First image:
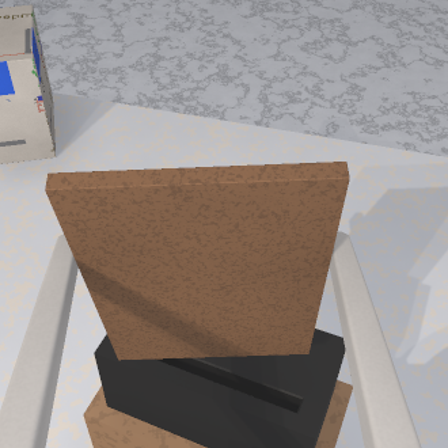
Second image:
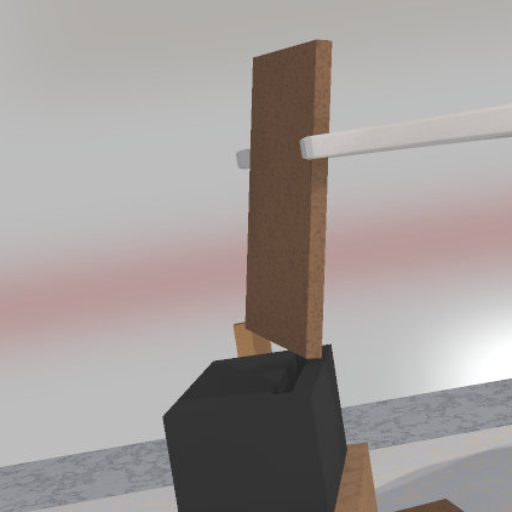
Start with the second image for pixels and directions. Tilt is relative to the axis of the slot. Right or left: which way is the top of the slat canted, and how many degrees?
Right, 10 degrees
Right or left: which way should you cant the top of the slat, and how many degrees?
Left, 10 degrees
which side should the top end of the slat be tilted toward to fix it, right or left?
left
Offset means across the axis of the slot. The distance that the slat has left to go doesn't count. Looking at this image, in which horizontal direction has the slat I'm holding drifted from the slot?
To the left.
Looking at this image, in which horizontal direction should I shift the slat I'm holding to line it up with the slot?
To the right.
